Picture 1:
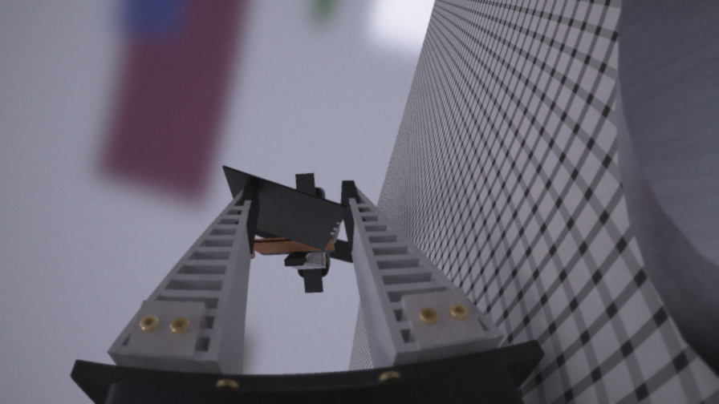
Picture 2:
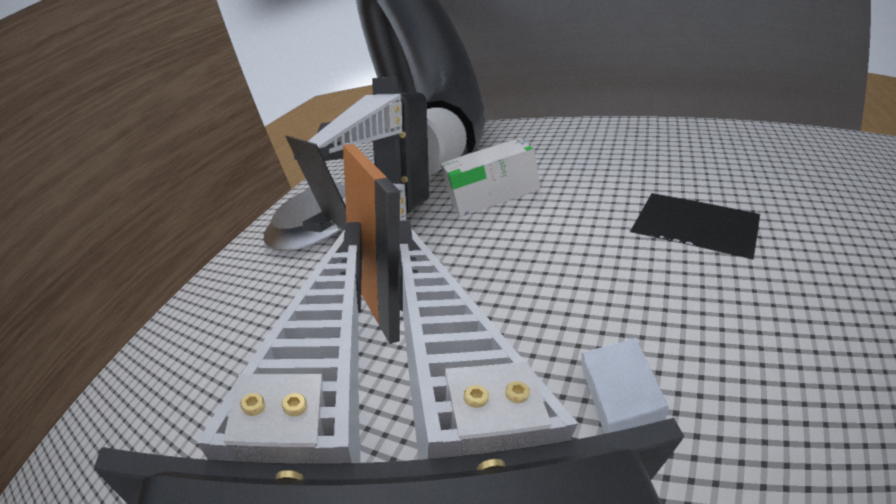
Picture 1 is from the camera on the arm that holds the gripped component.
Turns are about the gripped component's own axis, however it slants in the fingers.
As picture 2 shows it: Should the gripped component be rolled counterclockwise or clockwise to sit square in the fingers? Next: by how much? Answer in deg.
clockwise, 19°
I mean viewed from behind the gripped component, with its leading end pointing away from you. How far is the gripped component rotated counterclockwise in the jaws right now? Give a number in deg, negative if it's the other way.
-19
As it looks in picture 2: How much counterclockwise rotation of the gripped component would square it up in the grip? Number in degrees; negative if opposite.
-19
